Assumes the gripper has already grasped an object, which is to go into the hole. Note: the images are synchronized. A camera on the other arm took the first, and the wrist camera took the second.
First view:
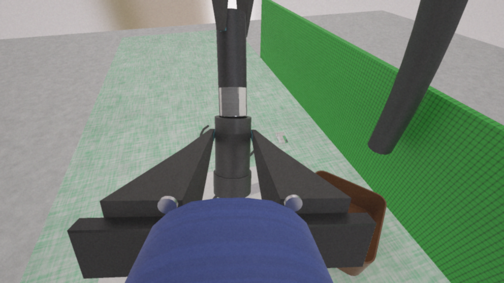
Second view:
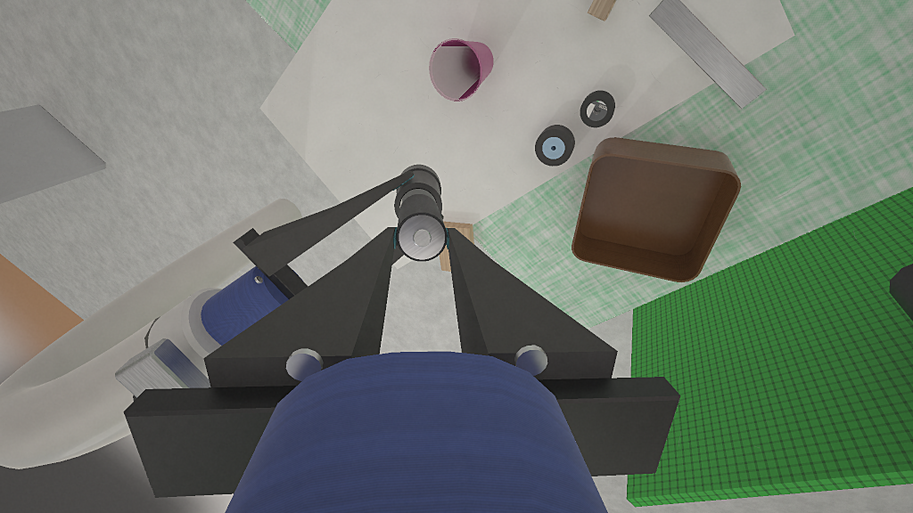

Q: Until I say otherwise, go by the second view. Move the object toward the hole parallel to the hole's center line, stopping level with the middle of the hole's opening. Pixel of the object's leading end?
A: [418, 206]
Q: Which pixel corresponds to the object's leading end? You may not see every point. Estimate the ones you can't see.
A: [418, 206]
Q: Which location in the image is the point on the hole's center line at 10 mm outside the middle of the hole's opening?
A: [418, 210]
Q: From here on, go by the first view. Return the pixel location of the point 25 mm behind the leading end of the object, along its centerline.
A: [232, 81]
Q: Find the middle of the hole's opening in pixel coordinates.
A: [233, 116]
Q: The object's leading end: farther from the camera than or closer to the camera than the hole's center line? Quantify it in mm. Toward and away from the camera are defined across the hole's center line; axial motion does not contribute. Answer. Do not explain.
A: 0.0 mm
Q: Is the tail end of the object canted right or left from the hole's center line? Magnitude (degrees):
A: 2.0 degrees left
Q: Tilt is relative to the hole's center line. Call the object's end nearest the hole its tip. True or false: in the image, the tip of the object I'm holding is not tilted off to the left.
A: True
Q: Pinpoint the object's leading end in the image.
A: [233, 115]
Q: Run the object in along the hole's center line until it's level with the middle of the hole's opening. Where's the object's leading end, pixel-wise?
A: [233, 116]
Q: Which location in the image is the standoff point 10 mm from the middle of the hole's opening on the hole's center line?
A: [233, 103]
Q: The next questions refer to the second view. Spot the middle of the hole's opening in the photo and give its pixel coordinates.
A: [418, 206]
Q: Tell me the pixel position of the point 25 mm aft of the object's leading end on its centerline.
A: [419, 215]
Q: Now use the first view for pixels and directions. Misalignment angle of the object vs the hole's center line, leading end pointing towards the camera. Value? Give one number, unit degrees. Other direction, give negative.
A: 3.5
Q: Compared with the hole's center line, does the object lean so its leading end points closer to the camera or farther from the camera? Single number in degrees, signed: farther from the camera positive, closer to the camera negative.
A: -3.5
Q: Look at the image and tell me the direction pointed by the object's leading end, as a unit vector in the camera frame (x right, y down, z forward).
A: [0.01, 0.98, 0.20]
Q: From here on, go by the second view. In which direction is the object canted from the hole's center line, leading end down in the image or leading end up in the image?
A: down
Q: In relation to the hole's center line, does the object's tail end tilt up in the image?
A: yes
